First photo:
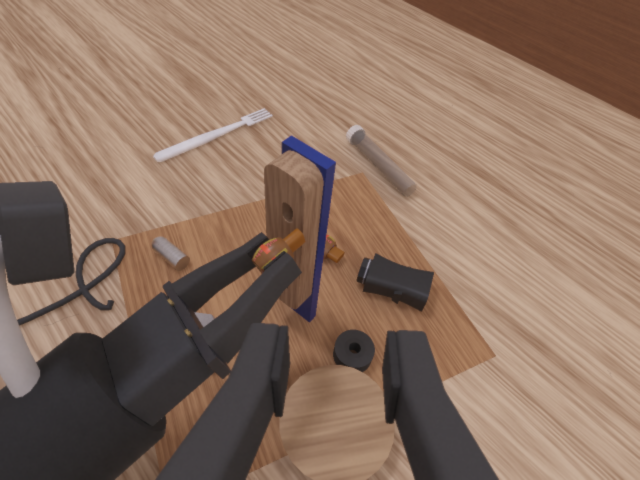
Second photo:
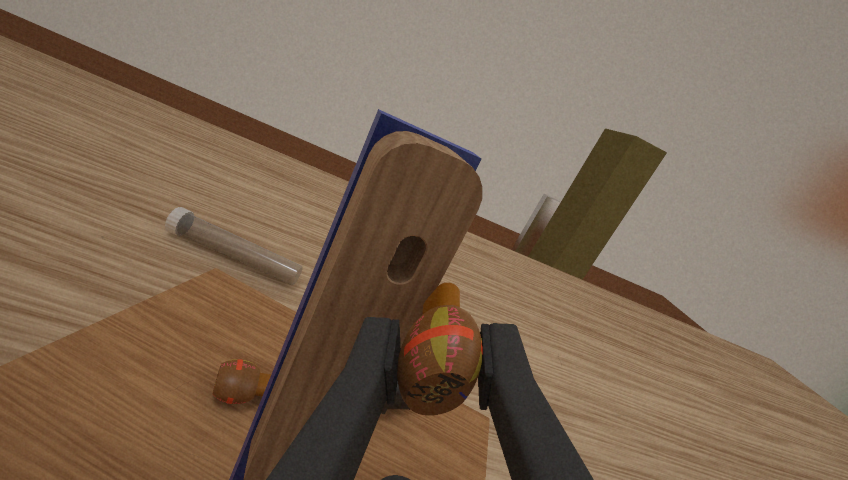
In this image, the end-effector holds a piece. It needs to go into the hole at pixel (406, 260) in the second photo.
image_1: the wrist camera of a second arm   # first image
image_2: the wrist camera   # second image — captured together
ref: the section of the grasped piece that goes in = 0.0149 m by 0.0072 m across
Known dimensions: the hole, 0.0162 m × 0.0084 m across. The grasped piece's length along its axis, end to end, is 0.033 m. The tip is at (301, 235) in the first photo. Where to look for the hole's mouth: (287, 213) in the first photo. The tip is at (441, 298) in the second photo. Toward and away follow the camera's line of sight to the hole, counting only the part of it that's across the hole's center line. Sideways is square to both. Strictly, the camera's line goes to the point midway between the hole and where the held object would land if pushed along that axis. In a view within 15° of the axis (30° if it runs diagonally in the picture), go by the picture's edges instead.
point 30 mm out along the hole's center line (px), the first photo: (252, 240)
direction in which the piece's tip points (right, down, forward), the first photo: [0.75, -0.63, 0.22]
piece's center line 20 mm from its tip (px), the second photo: (439, 351)
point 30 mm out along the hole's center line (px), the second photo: (428, 322)
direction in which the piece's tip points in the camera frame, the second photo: [0.06, -0.59, 0.81]
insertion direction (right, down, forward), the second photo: [-0.20, -0.43, 0.88]
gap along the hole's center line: 3.1 mm
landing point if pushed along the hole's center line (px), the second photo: (438, 292)
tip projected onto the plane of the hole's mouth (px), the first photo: (304, 232)
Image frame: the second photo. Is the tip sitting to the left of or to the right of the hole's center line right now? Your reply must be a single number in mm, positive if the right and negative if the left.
5.5
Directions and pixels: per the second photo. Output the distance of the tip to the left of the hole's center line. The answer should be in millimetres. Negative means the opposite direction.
-5.5
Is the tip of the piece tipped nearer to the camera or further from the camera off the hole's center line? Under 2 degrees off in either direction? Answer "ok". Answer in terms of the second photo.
nearer
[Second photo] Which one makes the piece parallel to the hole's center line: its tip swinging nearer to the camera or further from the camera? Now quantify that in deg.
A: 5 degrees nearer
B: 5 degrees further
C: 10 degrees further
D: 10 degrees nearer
B
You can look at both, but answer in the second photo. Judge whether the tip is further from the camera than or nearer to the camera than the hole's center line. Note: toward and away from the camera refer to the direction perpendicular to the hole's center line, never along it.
further
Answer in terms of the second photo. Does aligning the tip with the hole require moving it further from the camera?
no
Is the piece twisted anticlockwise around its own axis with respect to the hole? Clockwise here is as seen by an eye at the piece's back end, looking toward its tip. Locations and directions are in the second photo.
no
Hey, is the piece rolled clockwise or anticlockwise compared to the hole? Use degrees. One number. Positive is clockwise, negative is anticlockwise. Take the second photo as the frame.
4
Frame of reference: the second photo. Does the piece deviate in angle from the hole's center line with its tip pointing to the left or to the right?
right
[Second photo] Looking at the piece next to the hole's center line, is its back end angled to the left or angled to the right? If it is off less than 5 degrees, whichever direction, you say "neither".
left
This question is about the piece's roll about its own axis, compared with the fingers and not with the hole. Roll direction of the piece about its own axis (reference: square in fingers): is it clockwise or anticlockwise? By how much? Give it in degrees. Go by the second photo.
30 degrees clockwise
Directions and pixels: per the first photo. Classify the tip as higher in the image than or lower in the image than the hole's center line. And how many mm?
16.1 mm lower
